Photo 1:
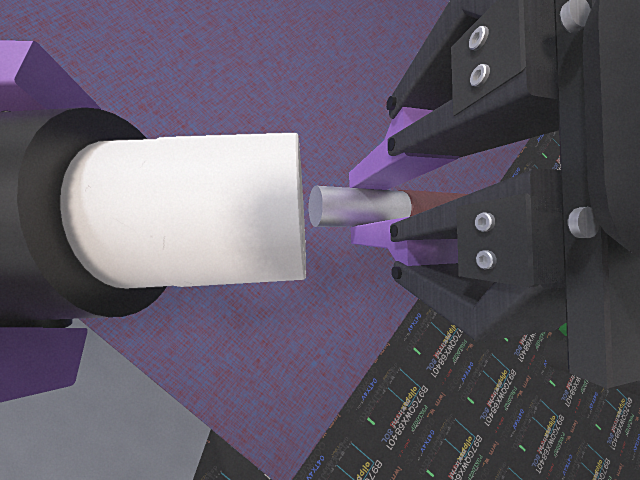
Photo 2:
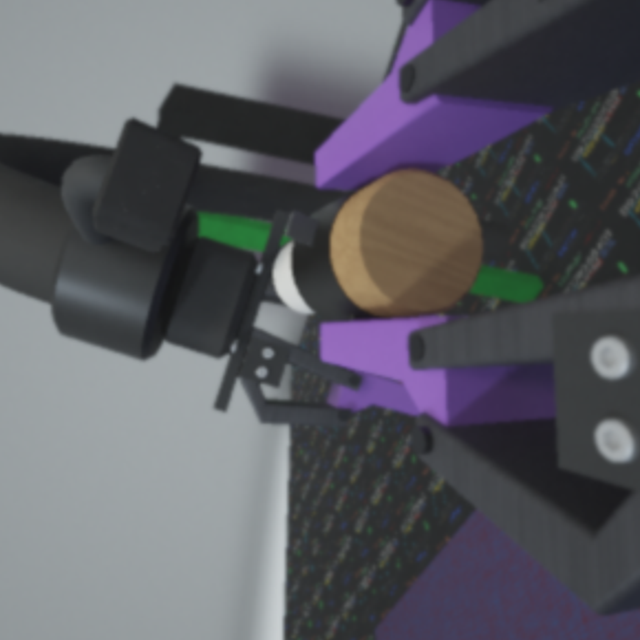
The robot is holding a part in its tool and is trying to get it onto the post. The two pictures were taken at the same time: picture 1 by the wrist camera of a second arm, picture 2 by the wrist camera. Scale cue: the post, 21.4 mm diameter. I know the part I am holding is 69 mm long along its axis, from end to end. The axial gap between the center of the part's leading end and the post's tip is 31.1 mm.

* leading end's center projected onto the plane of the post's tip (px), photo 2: (307, 289)
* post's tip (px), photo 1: (315, 206)
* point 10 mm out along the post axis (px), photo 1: (296, 205)
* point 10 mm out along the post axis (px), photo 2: (501, 380)

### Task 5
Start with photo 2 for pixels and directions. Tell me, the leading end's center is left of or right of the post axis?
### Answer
left

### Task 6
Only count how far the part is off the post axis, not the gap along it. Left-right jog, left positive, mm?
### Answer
-69 mm

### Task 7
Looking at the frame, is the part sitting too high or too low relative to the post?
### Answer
Too high
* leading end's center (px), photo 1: (302, 208)
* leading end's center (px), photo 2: (310, 275)
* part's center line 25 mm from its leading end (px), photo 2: (339, 266)
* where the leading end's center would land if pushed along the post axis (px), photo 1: (430, 212)
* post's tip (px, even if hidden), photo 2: (491, 380)

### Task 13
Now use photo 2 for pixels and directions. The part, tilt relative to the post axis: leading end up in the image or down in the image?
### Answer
up

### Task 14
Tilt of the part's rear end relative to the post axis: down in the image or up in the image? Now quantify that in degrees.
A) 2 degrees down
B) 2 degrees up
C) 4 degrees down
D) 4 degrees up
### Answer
C
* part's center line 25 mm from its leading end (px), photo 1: (164, 215)

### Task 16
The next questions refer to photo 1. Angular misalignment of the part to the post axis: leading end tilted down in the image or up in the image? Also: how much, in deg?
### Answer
4 degrees up

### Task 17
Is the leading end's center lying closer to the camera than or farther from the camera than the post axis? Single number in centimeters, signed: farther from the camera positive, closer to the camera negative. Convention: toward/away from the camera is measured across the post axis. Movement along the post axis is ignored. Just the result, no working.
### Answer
-7.8

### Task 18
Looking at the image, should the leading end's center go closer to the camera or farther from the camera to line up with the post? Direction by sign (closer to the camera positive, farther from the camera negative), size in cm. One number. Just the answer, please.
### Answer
-7.8
